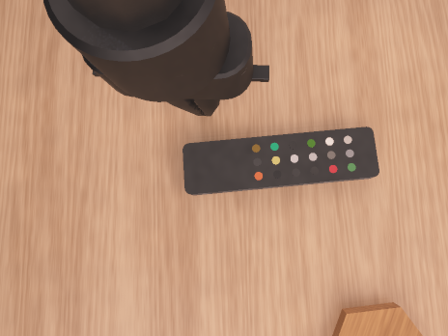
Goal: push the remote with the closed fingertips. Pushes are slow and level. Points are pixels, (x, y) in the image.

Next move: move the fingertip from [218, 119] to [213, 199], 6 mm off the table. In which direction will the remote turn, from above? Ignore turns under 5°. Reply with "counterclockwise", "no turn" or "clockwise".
counterclockwise
